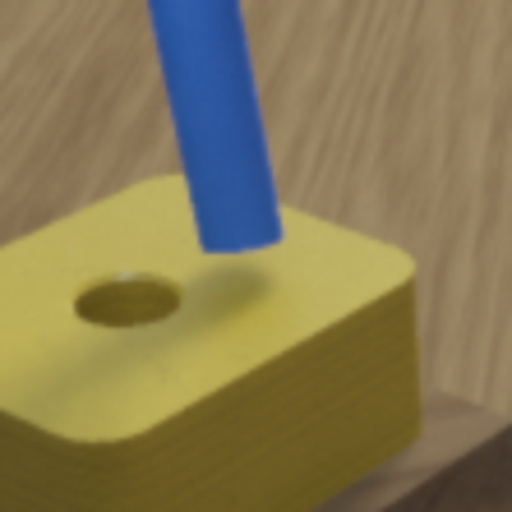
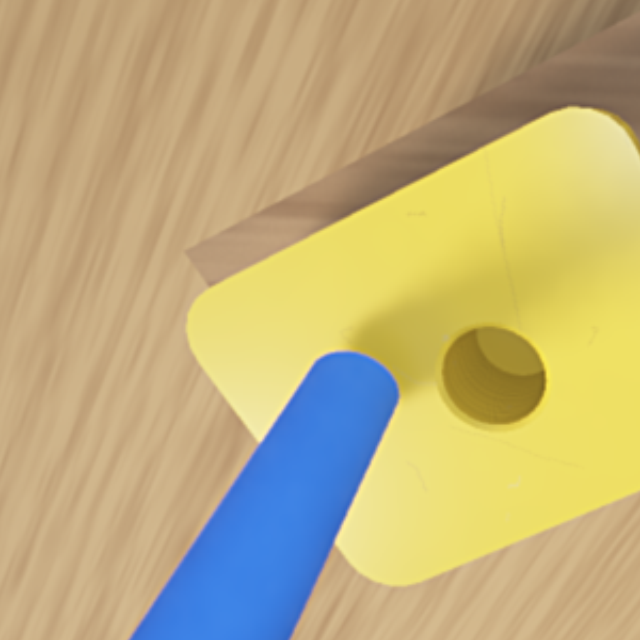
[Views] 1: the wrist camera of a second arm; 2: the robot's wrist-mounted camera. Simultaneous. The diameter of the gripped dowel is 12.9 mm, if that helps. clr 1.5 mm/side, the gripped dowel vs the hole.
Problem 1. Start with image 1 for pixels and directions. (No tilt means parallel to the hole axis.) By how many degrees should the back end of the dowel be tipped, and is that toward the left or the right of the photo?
4°, toward the right.

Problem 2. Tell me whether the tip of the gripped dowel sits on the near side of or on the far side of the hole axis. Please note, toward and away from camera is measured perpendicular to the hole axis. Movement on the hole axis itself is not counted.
far side

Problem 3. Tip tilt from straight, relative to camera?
13° toward the camera.

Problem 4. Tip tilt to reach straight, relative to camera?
13° away from the camera.
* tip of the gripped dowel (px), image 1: [242, 243]
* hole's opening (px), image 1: [126, 298]
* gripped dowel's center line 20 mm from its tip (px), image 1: [212, 97]
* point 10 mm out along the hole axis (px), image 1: [114, 232]
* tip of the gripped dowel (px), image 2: [354, 388]
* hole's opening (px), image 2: [493, 379]
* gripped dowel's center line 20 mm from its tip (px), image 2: [303, 479]
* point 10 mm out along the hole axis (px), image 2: [479, 402]
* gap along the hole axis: 5 mm
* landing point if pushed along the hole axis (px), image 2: [365, 378]
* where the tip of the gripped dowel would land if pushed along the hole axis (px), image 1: [246, 272]
